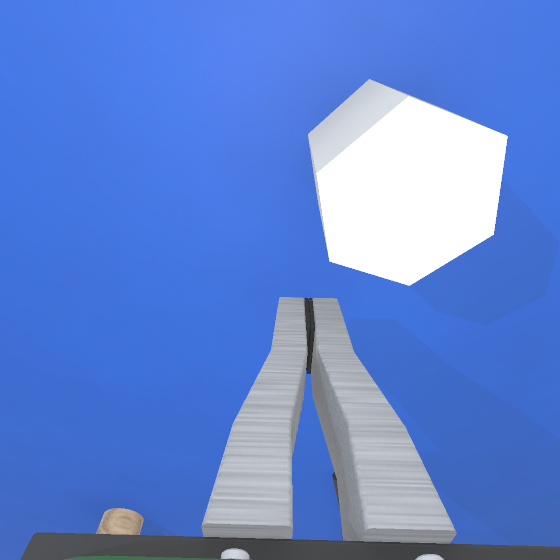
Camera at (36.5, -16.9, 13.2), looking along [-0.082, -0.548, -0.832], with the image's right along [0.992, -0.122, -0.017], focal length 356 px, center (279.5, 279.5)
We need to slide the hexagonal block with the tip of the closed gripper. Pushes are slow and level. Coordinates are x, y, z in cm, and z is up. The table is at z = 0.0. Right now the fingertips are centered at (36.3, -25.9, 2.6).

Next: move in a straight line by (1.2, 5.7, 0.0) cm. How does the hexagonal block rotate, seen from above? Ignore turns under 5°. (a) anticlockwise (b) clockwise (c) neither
b
